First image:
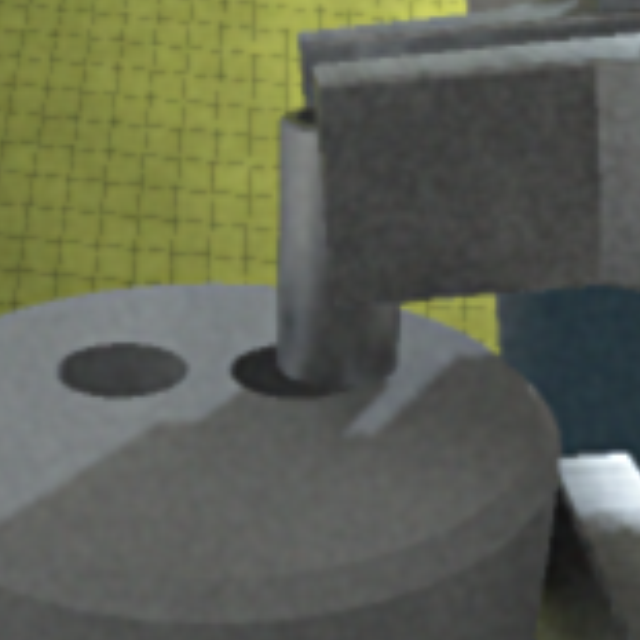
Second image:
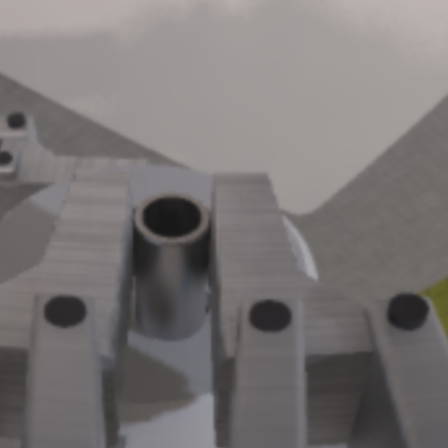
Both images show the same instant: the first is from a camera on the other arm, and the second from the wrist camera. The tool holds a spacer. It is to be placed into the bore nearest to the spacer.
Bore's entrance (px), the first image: [296, 370]
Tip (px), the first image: [336, 361]
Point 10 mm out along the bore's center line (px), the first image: [298, 269]
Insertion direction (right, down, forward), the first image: [-0.01, 0.98, 0.19]
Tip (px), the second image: [170, 314]
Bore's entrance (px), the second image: [173, 301]
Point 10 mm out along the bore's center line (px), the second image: [174, 262]
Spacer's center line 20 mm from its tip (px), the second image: [171, 231]
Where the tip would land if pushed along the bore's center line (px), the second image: [170, 318]
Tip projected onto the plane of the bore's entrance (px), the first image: [336, 371]
